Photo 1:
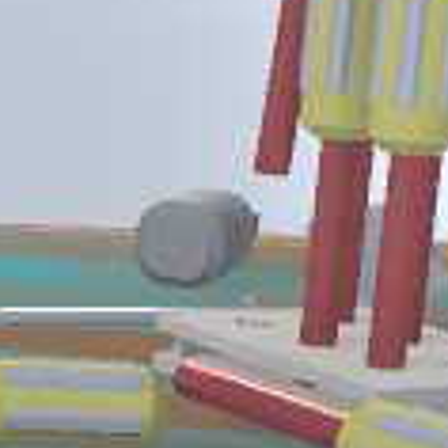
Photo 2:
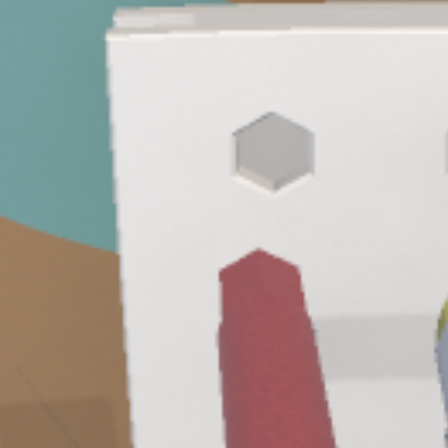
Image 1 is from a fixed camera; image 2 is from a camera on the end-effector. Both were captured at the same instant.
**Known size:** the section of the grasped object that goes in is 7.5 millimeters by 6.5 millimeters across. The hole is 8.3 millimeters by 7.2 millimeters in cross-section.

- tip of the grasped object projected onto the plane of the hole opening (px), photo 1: (255, 323)
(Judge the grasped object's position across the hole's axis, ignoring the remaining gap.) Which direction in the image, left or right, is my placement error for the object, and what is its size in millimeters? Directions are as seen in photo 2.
Left, 0.6 mm
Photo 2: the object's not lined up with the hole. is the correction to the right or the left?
to the right
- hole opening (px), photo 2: (272, 155)
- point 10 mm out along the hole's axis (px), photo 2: (271, 187)
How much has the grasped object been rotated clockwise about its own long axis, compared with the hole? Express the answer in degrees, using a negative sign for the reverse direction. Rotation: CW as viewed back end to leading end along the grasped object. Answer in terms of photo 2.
0
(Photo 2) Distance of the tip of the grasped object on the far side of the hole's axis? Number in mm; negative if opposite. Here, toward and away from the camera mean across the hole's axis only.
1.2
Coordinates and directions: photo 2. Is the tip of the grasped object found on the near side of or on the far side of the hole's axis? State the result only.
far side
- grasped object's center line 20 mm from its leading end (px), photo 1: (286, 81)
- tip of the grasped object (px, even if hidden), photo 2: (259, 287)
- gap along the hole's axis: 32.8 mm
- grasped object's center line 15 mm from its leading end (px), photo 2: (269, 363)
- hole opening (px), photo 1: (254, 322)
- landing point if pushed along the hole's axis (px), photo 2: (265, 166)
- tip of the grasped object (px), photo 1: (270, 174)
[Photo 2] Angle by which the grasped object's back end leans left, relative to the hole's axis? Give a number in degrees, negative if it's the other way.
-4
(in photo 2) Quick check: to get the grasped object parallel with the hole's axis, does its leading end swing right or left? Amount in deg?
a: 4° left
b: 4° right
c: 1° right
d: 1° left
b
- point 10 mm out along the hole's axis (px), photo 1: (259, 277)
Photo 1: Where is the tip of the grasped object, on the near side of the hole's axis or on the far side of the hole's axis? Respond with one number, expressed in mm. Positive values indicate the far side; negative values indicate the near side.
-1.3
